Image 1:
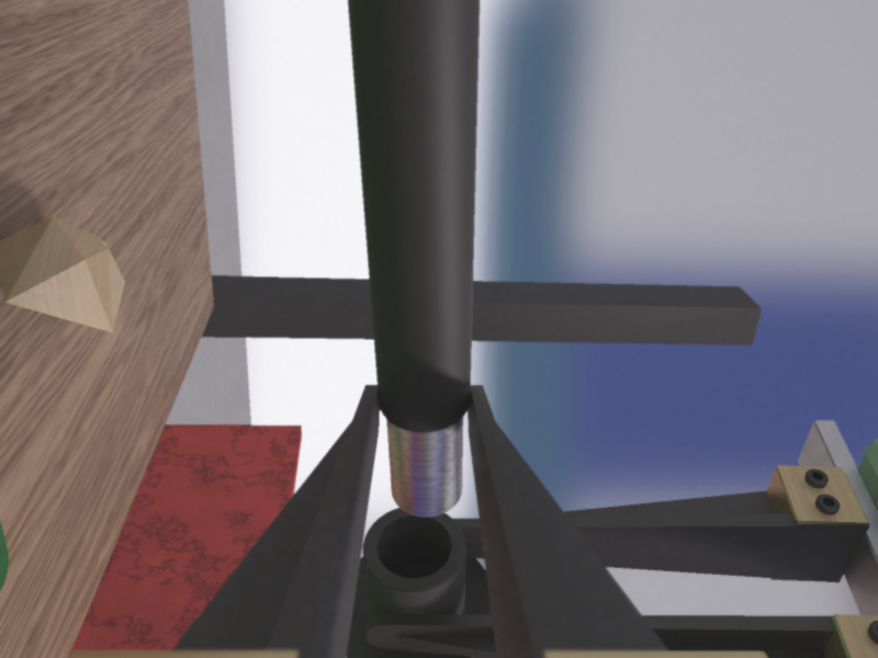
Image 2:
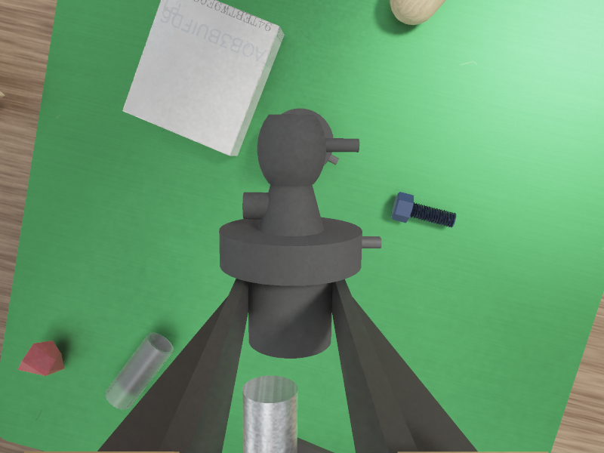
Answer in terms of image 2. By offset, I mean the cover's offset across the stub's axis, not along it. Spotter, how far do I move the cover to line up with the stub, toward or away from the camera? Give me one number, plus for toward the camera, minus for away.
+2.6 mm

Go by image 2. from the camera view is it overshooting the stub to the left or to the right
to the right

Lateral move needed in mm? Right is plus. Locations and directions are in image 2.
-5.5 mm
